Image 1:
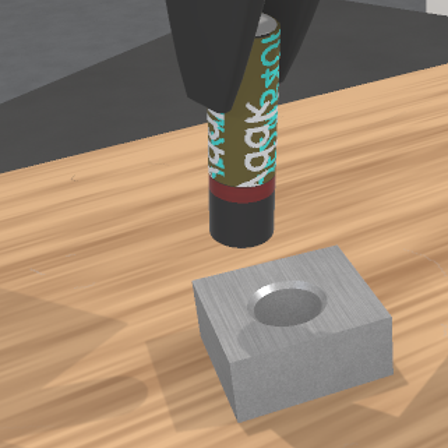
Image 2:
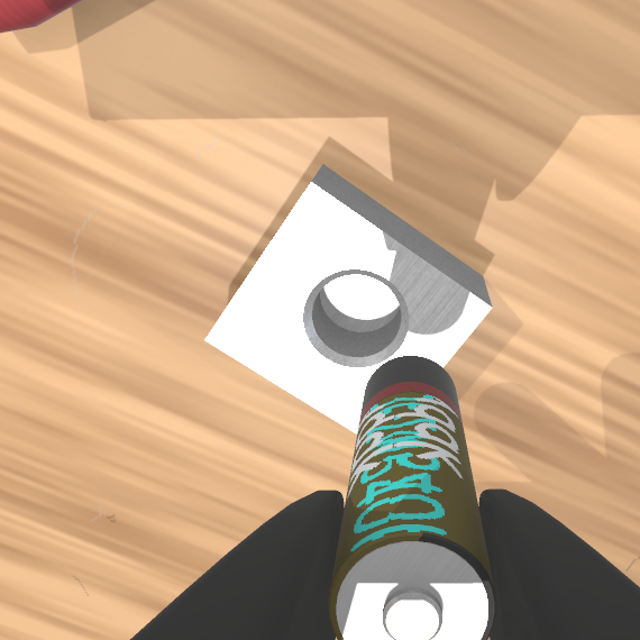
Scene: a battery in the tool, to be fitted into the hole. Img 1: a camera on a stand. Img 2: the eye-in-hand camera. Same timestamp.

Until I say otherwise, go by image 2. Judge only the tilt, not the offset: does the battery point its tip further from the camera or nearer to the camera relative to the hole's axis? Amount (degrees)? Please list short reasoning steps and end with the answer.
If it were straight, the battery would be seen about 29° from end-on
It's seen about 21° from end-on
Its rear end leans 29 - 21 = 8° nearer to the camera, so its tip points further from the camera
So: further, 8 degrees
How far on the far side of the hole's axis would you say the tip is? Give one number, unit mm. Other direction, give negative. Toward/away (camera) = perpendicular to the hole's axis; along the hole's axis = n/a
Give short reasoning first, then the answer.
Image 2: tip at [410, 399], hole at [356, 319]
Image 1: tip at [241, 230], hole at [287, 302]
Let g be the gap along the axis, d the offset away from image 2's camera, and s the offset to the right in image 2
s ≈ 10.3 mm
In image 2 it looks 10.5 mm out along the axis: 0.39 g + 0.92 d - 0.09 s = 10.5
In image 1 it looks 17.3 mm out along the axis: 0.82 g + 0.4 d - 0.41 s = 17.3
Solving: g = 25.5 mm, d = 1.6 mm
So: +1.6
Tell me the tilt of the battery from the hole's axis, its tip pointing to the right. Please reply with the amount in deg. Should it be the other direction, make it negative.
+1
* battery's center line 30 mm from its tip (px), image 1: [242, 113]
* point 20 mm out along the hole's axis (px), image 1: [280, 233]
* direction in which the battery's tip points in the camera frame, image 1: [-0.13, 0.83, 0.55]
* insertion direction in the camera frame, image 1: [0.00, 0.87, 0.49]
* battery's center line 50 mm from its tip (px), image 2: [412, 611]
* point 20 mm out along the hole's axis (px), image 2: [347, 367]
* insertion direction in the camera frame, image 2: [0.01, -0.36, 0.93]
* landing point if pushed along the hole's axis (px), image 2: [410, 334]
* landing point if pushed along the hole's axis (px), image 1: [252, 320]
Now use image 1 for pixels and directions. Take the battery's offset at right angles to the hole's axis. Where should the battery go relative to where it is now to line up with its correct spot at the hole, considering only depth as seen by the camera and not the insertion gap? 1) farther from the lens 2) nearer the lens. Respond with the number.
1
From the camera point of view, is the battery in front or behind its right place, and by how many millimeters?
In front, 5.8 mm
